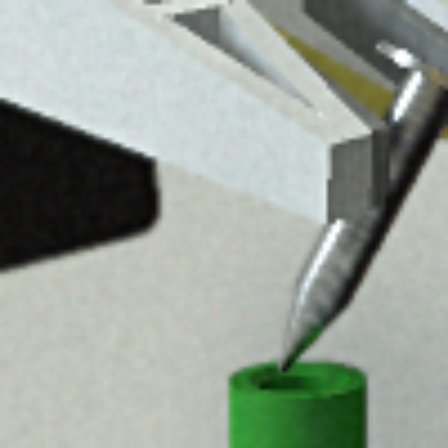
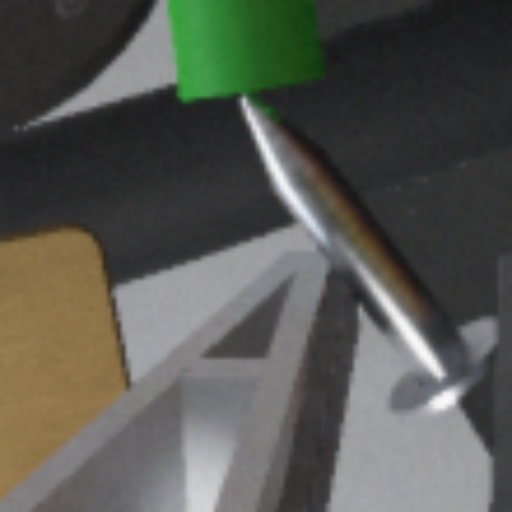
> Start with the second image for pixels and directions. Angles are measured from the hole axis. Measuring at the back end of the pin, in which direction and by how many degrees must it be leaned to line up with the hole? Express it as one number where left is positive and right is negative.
+28°
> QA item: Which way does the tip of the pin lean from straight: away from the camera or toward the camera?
The tip leans 7° toward the camera.
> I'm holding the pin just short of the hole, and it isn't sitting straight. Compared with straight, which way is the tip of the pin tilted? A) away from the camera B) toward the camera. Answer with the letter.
B
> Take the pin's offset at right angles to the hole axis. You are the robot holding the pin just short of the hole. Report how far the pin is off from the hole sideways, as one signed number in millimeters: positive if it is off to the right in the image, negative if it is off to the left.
-0.9 mm
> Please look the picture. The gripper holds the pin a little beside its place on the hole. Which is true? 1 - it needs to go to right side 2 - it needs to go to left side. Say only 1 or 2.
1
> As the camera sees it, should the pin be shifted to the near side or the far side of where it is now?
the far side
